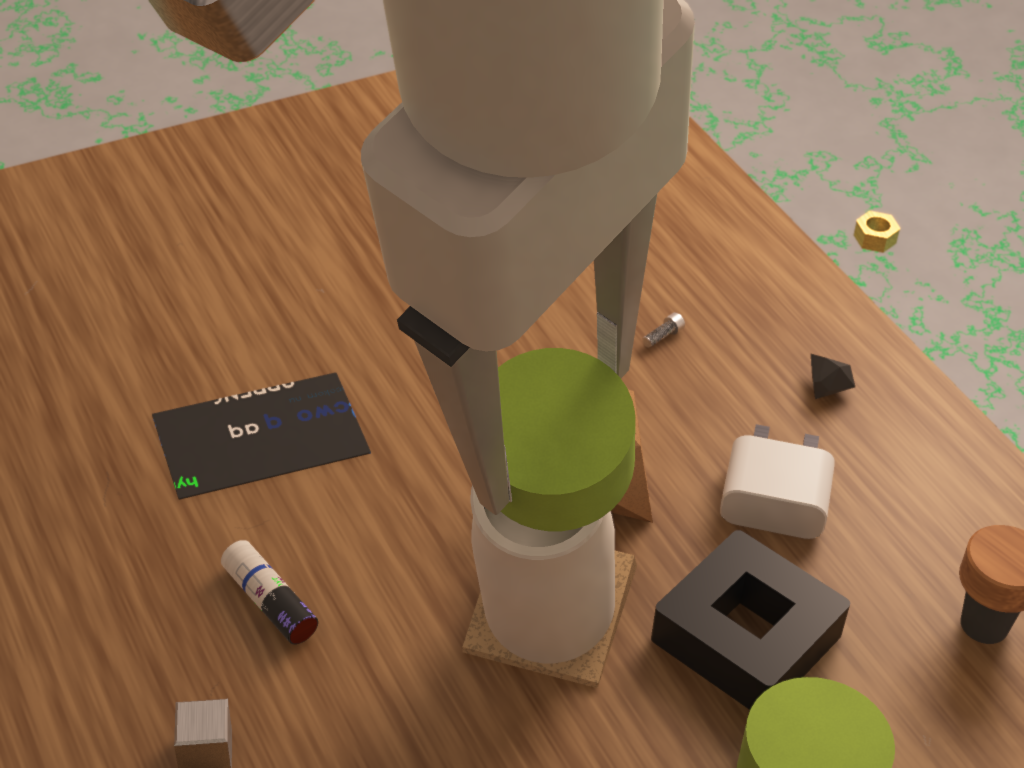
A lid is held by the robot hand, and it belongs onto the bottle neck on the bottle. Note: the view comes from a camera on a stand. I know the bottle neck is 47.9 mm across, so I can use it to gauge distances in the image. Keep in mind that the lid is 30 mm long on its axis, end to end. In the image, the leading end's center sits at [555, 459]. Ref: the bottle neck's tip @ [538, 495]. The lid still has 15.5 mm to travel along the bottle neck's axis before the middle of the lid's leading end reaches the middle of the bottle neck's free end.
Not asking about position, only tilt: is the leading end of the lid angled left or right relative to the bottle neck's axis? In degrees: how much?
0°
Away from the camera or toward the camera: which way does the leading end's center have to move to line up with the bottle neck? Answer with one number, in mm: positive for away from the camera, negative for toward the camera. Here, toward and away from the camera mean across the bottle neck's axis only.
-5.7
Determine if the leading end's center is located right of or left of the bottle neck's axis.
right
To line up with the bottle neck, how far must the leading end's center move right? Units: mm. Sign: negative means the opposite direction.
-6.9
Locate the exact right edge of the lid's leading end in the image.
[634, 452]
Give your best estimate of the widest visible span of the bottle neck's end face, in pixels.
132 px
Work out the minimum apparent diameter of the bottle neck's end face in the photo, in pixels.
119 px
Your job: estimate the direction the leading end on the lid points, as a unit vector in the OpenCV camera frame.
[0.06, 0.47, 0.88]
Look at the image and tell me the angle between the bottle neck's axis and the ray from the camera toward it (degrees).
25°
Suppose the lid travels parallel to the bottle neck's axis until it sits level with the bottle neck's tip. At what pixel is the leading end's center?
[557, 478]
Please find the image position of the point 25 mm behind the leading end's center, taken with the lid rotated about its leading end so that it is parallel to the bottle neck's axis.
[553, 426]
